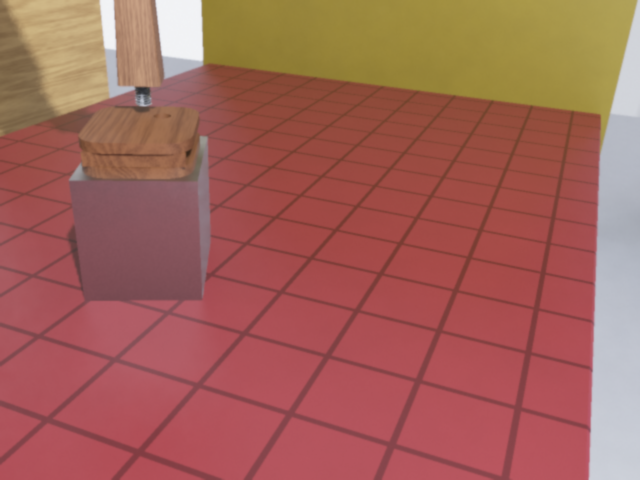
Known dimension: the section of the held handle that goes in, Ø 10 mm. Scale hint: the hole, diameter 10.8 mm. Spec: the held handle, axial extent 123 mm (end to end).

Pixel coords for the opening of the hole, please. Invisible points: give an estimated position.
(162, 115)

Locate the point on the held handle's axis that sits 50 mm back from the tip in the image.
(136, 21)

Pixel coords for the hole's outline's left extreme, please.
(153, 116)

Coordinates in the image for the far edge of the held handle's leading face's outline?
(143, 101)

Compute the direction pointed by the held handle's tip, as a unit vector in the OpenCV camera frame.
[-0.04, 0.88, 0.47]

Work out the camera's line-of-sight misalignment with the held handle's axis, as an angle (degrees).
73°

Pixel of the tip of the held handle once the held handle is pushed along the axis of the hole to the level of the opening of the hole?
(144, 114)

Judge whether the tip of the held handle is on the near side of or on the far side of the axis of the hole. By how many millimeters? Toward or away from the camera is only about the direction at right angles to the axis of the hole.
Hard to tell from this view: somewhere between 0 mm and 10 mm to the far side. A closer look or another angle would help.
